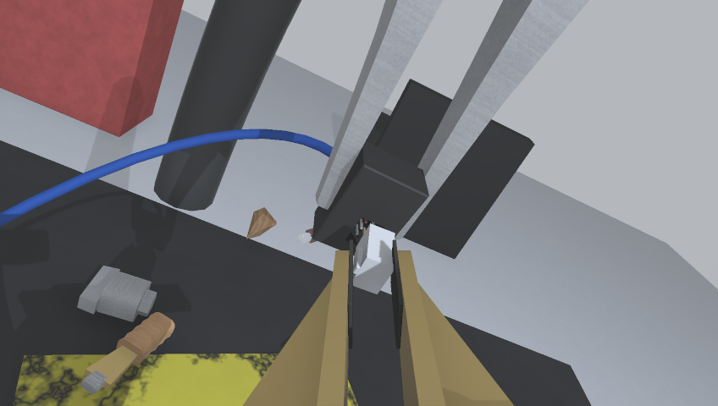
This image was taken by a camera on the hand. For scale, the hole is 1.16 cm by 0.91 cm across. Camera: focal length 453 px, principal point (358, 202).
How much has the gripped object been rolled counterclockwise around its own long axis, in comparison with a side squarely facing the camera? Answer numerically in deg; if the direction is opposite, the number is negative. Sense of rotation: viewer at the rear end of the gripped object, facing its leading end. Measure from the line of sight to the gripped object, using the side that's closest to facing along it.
-21.0

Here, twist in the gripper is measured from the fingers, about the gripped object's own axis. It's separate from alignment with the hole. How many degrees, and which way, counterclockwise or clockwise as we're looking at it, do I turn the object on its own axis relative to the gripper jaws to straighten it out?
23.3 degrees counterclockwise

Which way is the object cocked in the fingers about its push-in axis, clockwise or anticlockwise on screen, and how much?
clockwise, 23.3°

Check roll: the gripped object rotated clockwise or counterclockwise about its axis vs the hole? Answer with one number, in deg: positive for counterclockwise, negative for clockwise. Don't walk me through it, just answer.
6.8

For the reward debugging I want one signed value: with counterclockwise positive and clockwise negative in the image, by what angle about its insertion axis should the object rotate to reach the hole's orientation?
-6.8°

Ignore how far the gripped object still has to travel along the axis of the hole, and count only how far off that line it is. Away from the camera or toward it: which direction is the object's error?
Toward the camera.

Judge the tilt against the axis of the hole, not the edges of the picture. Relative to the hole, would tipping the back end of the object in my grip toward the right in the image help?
Yes

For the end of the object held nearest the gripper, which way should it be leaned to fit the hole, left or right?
right

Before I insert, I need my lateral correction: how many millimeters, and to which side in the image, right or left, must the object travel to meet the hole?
3.4 mm, left

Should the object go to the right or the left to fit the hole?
It should go to the left.
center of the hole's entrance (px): (364, 233)
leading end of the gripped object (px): (375, 239)
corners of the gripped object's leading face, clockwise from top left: (370, 222), (394, 232), (380, 255), (356, 246)
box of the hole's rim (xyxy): [344, 217, 384, 249]
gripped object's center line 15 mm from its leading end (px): (372, 273)
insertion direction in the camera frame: [-0.02, -0.60, 0.80]
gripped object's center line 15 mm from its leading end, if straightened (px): (377, 273)
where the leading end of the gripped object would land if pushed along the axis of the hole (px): (373, 221)
